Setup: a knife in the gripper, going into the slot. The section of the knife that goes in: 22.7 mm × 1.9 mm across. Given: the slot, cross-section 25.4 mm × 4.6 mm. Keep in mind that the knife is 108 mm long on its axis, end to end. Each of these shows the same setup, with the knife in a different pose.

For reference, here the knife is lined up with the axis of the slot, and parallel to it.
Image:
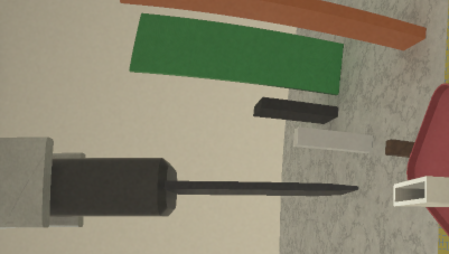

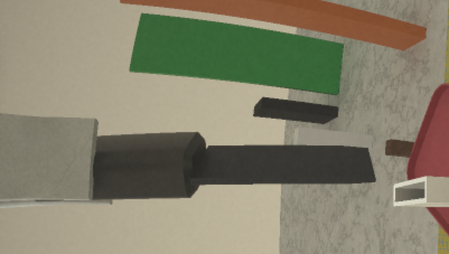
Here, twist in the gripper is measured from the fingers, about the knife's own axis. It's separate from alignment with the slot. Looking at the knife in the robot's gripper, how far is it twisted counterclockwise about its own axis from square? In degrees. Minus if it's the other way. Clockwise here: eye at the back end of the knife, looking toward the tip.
-31
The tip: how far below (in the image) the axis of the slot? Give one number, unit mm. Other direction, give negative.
-8
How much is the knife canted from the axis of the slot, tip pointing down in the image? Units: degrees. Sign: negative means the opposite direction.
-1
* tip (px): [371, 163]
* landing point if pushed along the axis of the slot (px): [409, 165]
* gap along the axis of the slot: 12 mm

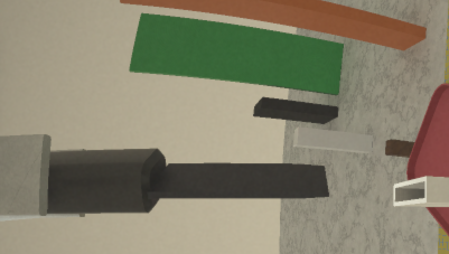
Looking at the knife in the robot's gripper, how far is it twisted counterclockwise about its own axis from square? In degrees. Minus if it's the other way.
-27
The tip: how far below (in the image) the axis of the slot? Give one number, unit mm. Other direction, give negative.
-3
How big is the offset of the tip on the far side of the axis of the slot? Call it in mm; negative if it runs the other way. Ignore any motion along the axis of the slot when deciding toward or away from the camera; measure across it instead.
4
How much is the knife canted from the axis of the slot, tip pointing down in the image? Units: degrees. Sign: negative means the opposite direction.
-1
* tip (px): [326, 180]
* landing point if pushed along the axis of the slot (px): [404, 182]
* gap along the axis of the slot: 24 mm

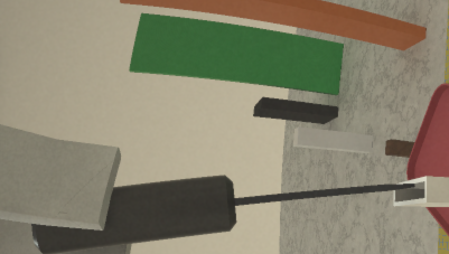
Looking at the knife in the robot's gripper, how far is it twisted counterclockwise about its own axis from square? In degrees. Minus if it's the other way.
-30
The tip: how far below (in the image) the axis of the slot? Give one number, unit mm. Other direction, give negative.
-2
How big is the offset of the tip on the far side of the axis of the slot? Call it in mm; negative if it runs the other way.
5
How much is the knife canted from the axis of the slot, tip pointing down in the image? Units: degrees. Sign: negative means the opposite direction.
-6
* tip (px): [399, 186]
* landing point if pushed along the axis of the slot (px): [402, 186]
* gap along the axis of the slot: 1 mm

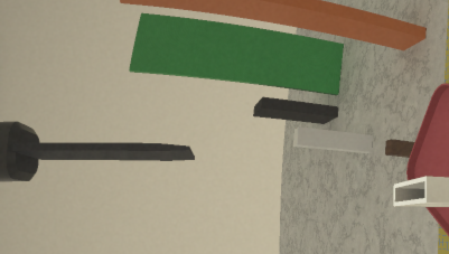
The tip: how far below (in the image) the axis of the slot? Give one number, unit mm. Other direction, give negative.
-9
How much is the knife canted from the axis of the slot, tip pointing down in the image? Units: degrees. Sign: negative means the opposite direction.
1
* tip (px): [192, 153]
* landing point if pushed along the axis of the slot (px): [409, 161]
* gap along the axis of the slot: 63 mm
